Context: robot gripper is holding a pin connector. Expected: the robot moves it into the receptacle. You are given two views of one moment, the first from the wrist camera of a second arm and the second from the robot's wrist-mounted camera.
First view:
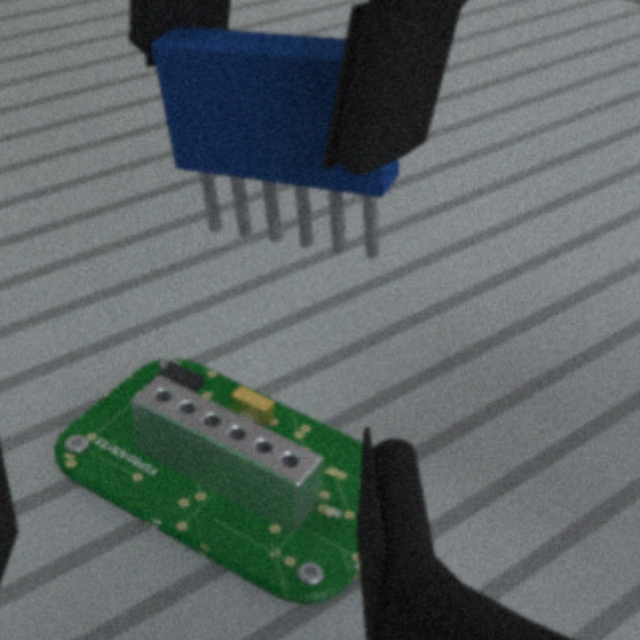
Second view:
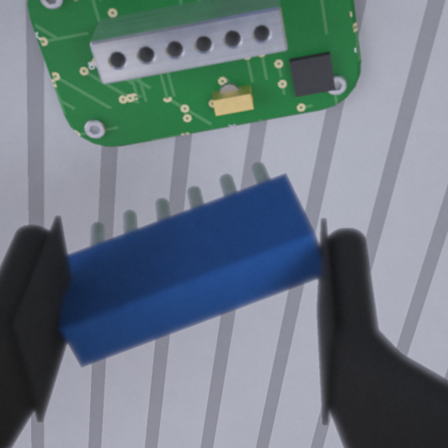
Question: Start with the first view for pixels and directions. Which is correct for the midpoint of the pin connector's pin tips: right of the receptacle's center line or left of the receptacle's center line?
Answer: Right
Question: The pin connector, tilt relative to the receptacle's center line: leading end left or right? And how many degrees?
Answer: Right, 10°
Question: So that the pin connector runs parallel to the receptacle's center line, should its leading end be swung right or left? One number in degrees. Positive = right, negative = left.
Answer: -10
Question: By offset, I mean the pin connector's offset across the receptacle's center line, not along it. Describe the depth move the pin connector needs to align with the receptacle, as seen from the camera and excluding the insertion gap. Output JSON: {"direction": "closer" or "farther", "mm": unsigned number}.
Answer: {"direction": "closer", "mm": 8}
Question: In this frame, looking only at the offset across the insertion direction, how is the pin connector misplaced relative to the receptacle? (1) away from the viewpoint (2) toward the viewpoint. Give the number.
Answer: 1
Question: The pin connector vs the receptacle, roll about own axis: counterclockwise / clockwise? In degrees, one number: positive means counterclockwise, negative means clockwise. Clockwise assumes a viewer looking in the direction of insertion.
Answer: 7
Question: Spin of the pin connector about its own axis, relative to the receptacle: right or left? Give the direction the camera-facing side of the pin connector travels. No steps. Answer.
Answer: Right
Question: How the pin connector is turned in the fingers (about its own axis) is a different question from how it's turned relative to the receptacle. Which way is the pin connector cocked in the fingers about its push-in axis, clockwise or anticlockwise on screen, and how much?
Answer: anticlockwise, 18°
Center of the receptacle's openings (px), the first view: (225, 426)
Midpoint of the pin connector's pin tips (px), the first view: (291, 241)
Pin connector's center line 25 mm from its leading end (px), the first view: (272, 72)
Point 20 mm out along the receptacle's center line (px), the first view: (227, 329)
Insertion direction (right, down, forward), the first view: [-0.06, 0.71, 0.70]
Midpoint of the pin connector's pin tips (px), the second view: (178, 198)
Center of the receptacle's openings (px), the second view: (189, 47)
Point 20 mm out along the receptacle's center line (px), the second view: (183, 95)
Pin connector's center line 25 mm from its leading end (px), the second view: (193, 285)
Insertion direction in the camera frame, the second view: [-0.05, -0.55, 0.83]
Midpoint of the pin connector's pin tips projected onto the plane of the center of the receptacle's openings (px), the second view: (187, 109)
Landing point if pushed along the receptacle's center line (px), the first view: (278, 396)
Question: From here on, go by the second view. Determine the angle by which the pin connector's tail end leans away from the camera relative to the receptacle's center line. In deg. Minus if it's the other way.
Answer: -7
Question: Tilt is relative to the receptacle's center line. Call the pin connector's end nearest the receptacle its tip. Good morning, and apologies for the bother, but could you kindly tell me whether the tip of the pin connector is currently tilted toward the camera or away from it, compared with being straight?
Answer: Away
